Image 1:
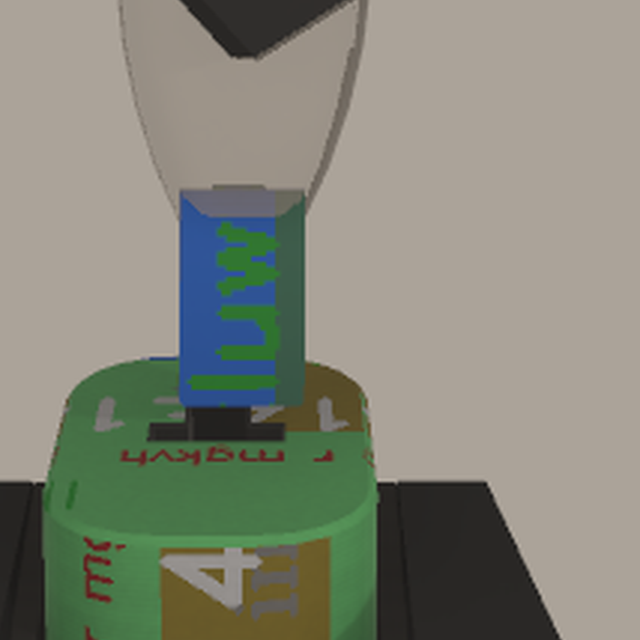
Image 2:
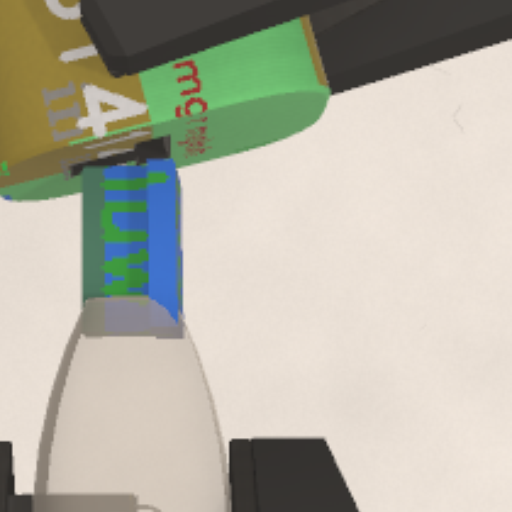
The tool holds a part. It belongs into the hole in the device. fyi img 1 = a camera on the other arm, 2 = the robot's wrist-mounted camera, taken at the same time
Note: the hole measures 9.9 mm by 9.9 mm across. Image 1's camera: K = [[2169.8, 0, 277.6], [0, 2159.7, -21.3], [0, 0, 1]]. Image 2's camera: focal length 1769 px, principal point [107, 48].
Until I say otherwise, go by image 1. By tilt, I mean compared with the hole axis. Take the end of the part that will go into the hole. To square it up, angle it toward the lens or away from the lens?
Away from the lens
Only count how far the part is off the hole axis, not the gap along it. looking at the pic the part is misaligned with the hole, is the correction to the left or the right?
to the left
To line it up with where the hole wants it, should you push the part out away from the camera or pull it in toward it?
Push out
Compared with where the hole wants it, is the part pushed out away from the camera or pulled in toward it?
Pulled in
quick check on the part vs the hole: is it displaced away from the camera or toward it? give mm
toward the camera, 1 mm
